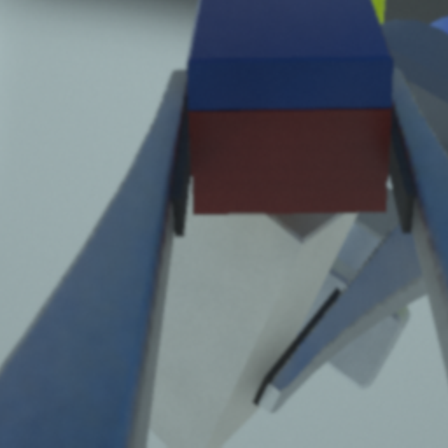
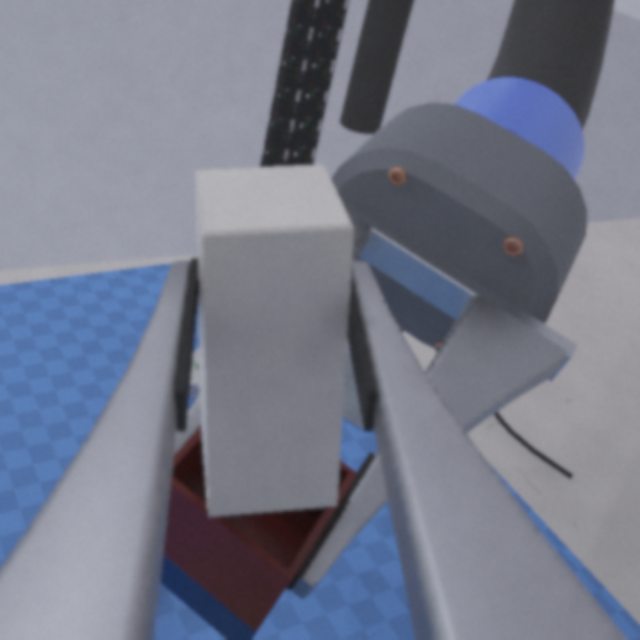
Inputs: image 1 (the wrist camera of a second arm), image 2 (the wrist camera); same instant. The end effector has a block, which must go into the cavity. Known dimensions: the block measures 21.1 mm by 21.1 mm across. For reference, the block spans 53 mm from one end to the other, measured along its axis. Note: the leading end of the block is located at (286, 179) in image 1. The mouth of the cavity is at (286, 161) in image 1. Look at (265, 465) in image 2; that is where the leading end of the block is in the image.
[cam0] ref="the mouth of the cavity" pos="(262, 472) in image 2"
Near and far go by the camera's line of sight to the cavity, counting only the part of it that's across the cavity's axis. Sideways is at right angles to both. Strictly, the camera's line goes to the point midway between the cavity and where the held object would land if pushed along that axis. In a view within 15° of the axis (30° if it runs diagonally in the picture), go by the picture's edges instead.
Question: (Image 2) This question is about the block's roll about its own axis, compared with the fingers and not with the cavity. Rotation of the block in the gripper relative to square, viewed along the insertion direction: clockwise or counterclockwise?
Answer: Counterclockwise

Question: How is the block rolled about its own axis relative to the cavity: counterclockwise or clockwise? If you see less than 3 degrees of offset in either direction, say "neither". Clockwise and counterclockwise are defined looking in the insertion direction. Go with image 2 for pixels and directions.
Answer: counterclockwise

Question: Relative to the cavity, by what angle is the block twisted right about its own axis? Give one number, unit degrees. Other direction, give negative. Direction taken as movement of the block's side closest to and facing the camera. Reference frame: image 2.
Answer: 36

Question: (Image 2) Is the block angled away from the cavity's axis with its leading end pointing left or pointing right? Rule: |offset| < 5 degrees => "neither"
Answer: right

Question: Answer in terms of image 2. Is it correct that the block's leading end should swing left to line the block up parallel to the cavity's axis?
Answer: yes

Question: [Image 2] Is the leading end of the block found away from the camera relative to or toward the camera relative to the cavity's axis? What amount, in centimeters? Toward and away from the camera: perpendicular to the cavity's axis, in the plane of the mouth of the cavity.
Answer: 0.3 cm toward

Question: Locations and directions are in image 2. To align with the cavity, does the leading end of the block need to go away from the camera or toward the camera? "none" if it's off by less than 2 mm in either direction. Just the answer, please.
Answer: away

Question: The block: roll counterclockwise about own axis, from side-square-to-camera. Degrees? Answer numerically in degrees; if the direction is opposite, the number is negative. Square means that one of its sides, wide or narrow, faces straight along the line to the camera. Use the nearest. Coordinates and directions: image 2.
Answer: 8
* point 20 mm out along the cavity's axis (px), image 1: (286, 263)
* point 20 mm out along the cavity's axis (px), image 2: (302, 401)
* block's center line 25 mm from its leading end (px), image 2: (266, 347)
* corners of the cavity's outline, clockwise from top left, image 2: (241, 392), (349, 472), (288, 569), (168, 473)
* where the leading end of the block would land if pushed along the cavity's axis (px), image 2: (254, 484)
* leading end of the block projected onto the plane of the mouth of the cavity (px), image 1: (287, 150)
